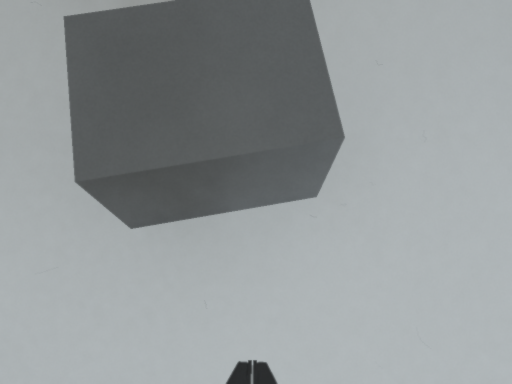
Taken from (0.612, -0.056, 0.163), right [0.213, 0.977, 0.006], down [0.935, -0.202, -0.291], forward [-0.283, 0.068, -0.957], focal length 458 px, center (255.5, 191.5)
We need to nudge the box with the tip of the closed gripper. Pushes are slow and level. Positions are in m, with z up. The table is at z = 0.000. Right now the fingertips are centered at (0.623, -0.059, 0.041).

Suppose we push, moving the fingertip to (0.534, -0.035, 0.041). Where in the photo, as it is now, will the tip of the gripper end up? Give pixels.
(268, 56)

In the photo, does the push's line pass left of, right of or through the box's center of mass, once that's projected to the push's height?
Right of it

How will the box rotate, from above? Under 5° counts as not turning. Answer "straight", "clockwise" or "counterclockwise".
counterclockwise

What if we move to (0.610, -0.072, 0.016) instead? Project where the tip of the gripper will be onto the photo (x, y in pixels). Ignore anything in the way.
(202, 337)
